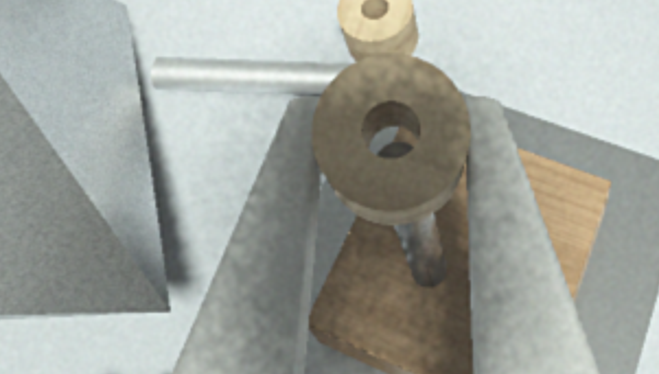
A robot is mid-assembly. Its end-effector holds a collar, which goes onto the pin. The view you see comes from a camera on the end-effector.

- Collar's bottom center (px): [394, 152]
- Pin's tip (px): [397, 163]
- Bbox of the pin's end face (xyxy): [374, 141, 420, 185]
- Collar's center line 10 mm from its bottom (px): [392, 137]
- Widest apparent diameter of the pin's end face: 47 px
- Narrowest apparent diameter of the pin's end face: 43 px
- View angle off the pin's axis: 24 degrees
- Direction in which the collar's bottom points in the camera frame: [0.00, 0.37, 0.93]
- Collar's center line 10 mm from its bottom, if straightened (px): [385, 119]
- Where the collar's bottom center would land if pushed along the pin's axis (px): [397, 162]
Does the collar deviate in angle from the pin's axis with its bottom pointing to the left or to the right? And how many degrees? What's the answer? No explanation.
Left, 1 degree
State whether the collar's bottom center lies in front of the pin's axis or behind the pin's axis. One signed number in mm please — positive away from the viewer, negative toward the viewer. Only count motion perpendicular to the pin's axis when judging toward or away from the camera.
0
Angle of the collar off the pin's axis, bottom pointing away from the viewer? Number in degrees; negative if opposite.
+14
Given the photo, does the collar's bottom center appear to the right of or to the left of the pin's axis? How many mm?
0 mm
